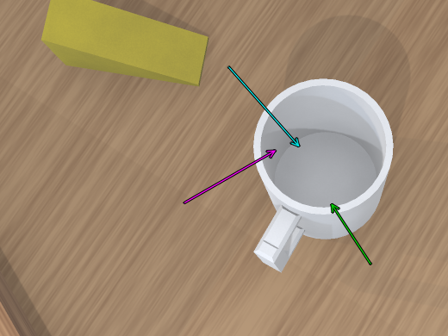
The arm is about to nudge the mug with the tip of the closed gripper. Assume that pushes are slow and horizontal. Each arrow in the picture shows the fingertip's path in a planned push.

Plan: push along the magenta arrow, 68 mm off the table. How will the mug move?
It slides, and turns clockwise by about 10° (seen from above).
